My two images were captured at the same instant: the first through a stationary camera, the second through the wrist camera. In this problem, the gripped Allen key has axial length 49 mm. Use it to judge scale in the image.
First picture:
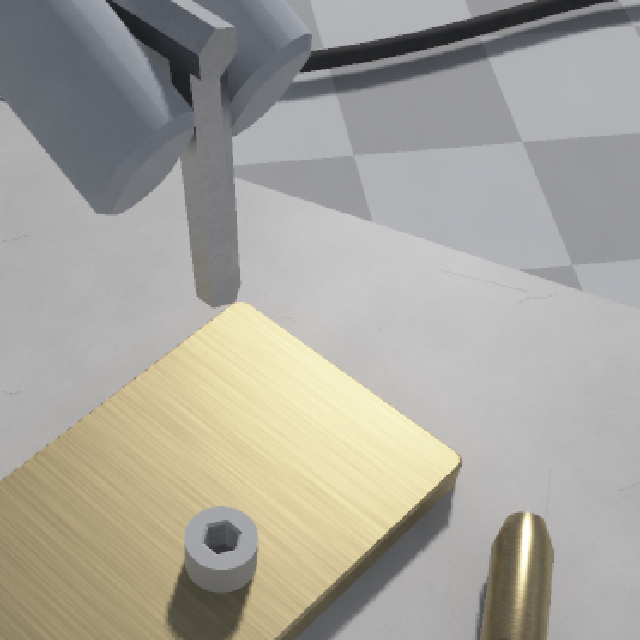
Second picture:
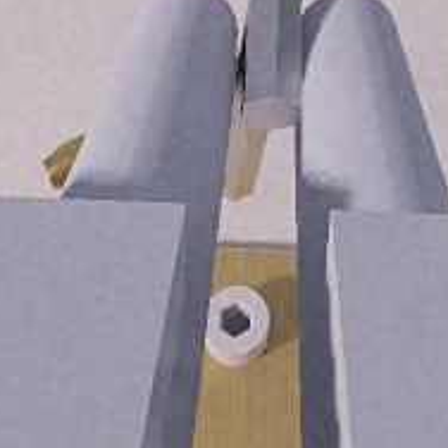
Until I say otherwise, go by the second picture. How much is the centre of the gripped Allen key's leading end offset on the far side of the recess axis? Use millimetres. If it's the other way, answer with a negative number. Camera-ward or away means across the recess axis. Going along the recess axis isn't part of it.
-1.6
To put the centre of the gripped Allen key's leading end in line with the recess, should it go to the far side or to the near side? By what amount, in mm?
far side, 1.6 mm
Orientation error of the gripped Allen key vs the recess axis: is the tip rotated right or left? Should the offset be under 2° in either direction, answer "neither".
left
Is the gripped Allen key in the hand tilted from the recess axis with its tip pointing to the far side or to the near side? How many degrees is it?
near side, 1°
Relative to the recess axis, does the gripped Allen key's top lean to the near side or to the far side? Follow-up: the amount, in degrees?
far side, 1°
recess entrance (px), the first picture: (221,537)
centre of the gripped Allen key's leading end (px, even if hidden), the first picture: (218,291)
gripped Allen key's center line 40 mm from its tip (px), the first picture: (199,79)
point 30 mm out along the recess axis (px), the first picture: (222,449)
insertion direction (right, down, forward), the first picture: [-0.01, 0.54, 0.84]
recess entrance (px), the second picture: (236,318)
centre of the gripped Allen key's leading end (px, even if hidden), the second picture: (234,183)
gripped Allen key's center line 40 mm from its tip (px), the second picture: (268,30)
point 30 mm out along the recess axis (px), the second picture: (236,266)
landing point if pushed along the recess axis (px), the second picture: (234,326)
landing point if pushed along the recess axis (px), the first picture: (216,532)
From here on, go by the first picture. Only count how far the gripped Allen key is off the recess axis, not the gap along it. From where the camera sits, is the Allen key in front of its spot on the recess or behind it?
behind
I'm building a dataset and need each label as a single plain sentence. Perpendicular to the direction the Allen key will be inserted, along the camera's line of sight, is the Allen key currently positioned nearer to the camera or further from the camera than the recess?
It is positioned further from the camera.
